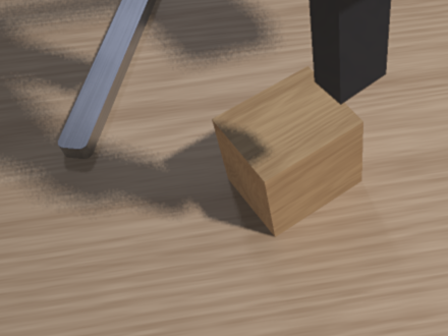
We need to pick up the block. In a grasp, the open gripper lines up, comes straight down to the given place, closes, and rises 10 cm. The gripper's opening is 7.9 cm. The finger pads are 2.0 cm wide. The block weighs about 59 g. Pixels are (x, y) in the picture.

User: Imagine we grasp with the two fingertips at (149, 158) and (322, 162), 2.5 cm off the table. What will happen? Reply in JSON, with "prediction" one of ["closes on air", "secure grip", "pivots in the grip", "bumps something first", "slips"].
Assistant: {"prediction": "bumps something first"}
